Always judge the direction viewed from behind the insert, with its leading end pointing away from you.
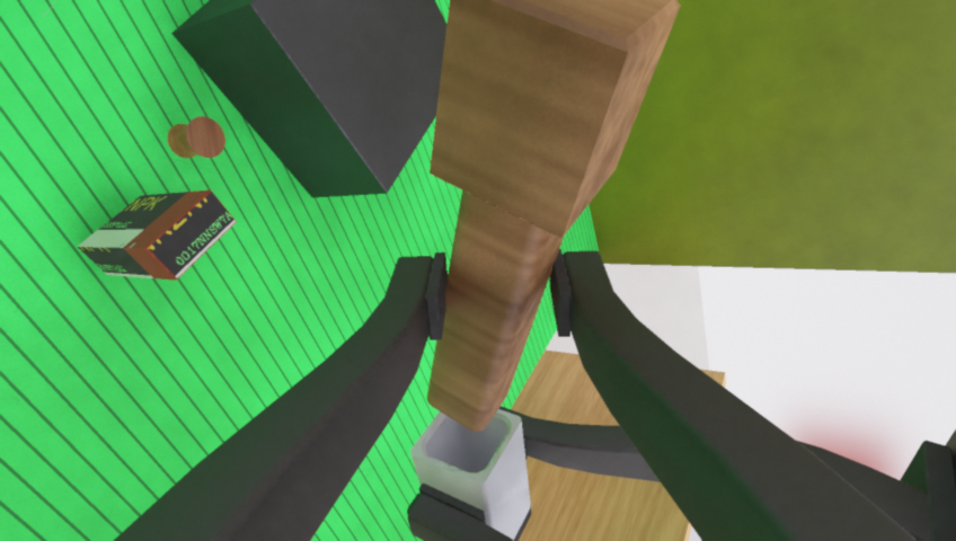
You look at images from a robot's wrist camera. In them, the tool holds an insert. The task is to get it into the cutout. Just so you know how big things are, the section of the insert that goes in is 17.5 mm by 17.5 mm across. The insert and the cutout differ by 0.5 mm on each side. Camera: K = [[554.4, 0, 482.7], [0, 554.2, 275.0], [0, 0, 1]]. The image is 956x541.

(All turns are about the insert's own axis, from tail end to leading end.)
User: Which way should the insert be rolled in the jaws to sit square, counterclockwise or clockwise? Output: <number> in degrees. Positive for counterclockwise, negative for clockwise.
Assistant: 29
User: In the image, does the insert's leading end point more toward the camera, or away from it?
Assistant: away
